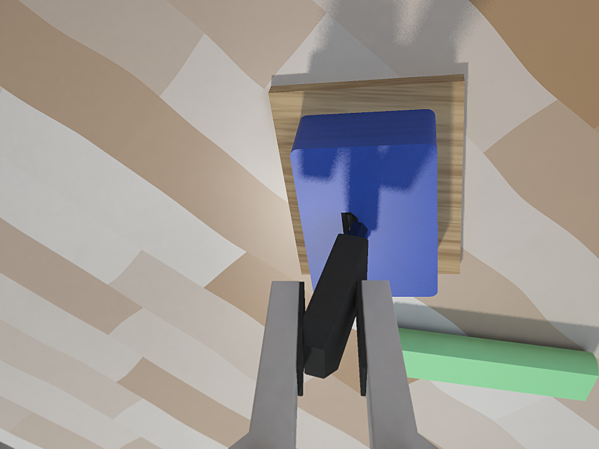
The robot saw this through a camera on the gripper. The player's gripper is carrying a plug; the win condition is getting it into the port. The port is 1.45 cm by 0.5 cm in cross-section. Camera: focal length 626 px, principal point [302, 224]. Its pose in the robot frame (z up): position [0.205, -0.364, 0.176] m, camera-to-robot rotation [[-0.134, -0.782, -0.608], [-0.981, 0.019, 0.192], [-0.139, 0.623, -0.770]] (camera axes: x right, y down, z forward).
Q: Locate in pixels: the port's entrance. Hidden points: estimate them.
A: [351, 230]
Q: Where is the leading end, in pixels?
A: [360, 239]
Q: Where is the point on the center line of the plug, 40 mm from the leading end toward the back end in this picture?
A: [323, 338]
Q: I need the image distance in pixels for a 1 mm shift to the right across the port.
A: 3.2
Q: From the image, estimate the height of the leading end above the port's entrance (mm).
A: 4.0 mm
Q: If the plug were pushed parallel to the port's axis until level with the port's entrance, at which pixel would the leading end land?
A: [361, 231]
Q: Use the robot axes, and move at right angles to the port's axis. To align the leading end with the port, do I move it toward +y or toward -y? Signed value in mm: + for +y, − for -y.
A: +3.2
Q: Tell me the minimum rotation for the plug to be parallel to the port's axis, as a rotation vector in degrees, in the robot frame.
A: [10, 1, 0]
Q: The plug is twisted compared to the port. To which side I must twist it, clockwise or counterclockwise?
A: Counterclockwise
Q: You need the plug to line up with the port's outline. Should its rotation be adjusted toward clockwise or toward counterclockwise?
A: It should be adjusted toward counterclockwise.
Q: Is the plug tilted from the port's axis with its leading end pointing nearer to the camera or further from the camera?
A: Nearer
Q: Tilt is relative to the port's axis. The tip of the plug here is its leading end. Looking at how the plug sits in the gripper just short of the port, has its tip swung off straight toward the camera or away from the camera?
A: Its tip has swung 3° toward the camera.
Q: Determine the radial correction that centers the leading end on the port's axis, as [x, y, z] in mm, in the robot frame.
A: [0.2, 3.2, 0.0]
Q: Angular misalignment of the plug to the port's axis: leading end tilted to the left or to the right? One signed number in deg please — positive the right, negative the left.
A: +10
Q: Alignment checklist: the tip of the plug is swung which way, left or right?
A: right
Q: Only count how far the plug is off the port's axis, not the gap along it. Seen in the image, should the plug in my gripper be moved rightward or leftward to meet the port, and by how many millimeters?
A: Leftward, 3.2 mm
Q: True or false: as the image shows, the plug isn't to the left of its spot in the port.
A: True
